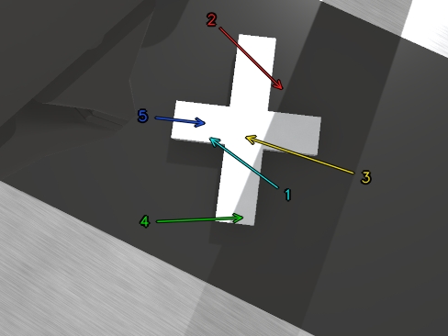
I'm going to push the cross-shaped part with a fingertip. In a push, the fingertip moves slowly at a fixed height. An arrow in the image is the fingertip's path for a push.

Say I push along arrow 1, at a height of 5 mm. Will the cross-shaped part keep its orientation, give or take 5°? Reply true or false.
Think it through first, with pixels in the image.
The push goes from (277, 187) to (211, 138).
In the image, it goes mostly left.
The center of mass is at (246, 128).
The push's line passes below the center of mass.
Pushing left, below the center of mass, turns it clockwise.
Answer: false
